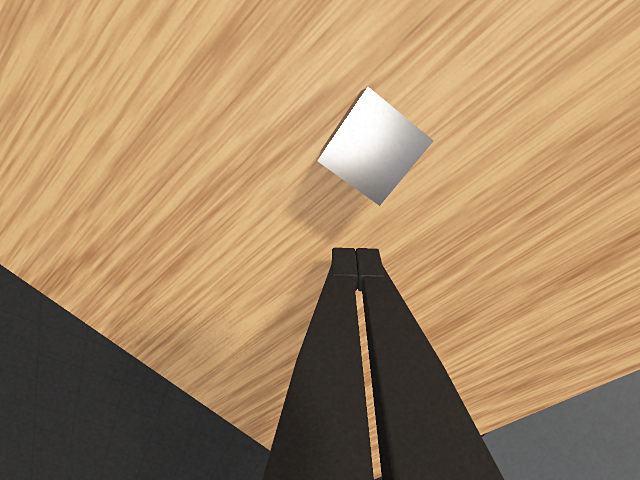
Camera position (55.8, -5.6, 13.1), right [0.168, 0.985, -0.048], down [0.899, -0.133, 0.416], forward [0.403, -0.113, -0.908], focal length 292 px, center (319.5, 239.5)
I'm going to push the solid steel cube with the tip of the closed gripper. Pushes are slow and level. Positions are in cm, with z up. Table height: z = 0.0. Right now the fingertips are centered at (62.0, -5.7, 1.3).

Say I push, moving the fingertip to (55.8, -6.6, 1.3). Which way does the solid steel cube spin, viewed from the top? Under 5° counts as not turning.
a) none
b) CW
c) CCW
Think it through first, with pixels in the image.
The push goes from (355, 255) to (310, 110).
In the image, it goes mostly up.
The center of mass is at (369, 146).
The push's line passes left of the center of mass.
Pushing up, left of the center of mass, turns it clockwise.
Answer: b

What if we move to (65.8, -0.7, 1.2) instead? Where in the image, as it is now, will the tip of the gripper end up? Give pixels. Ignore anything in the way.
(466, 309)

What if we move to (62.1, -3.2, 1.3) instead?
(410, 250)

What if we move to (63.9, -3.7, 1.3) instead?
(402, 285)

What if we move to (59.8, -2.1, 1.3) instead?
(436, 196)

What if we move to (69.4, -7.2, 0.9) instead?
(343, 369)
